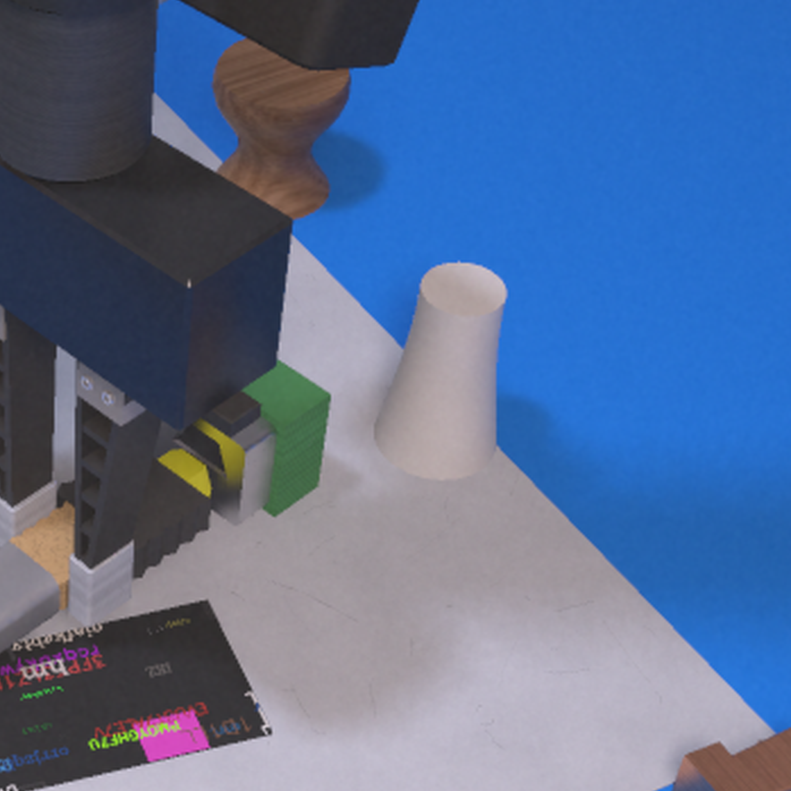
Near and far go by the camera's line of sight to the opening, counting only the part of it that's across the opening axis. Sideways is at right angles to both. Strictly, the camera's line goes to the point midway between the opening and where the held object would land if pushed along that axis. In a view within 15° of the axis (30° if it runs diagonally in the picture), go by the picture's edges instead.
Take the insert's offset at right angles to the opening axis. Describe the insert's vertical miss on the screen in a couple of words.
Too far down

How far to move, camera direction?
6.3 mm toward the camera.

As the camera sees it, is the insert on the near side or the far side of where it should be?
the far side
